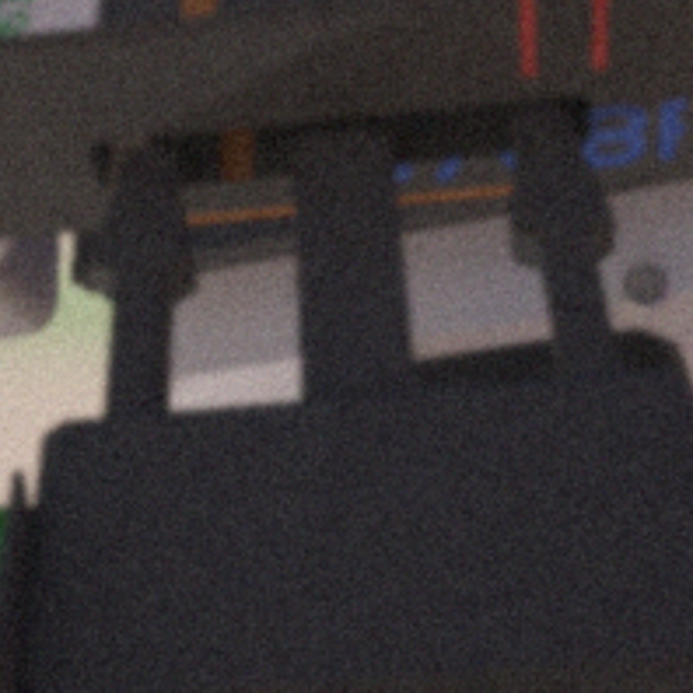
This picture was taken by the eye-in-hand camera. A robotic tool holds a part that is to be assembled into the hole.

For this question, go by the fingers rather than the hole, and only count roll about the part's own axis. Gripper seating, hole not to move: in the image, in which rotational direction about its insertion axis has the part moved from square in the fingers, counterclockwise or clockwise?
Counterclockwise
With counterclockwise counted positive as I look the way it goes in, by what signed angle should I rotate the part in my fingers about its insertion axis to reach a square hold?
-8.0°
